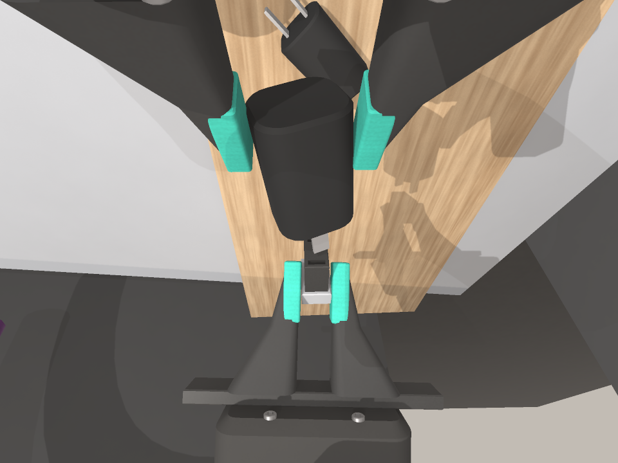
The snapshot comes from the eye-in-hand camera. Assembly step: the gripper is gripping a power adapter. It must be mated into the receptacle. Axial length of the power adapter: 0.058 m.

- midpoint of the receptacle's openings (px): (316, 250)
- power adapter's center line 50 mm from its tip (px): (300, 128)
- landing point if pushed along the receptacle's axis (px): (315, 250)
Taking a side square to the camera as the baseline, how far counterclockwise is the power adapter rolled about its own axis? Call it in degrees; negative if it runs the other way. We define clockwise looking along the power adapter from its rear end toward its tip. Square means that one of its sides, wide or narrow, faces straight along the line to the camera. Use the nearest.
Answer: 15
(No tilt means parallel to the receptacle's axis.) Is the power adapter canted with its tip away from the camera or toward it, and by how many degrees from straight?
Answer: Tip away from the camera, 5°
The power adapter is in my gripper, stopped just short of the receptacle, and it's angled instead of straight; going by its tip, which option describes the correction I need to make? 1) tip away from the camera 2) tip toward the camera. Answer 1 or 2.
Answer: 2
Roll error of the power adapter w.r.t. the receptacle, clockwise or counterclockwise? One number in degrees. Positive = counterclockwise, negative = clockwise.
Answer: 19
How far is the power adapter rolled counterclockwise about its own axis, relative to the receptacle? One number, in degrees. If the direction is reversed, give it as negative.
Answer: 19
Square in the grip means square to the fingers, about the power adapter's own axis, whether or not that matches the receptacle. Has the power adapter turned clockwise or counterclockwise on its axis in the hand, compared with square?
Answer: counterclockwise
